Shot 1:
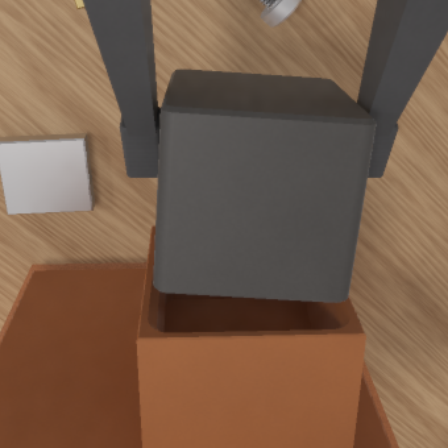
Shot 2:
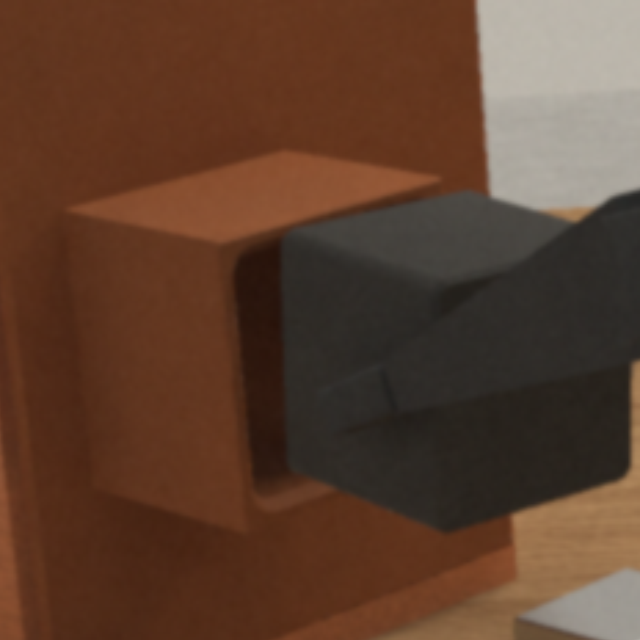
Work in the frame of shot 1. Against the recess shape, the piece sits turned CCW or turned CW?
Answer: CW

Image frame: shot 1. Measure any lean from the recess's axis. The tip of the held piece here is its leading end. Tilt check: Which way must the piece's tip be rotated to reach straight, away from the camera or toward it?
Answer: The tip must be rotated 3° away from the camera.

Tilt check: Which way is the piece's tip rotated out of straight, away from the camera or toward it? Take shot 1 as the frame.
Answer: The tip is rotated 3° toward the camera.

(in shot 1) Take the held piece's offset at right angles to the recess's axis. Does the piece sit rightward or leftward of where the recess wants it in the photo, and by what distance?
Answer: Rightward, 0.6 mm

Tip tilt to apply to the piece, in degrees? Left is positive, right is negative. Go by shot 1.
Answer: -4°

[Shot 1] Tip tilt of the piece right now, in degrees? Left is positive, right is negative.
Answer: +4°

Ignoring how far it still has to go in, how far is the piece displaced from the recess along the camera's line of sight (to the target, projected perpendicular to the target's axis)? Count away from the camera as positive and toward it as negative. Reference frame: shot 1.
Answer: -5.8 mm

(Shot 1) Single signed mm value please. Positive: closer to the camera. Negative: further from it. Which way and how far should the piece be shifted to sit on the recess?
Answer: -5.8

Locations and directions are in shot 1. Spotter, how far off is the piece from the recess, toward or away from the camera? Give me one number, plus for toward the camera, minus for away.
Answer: +5.8 mm
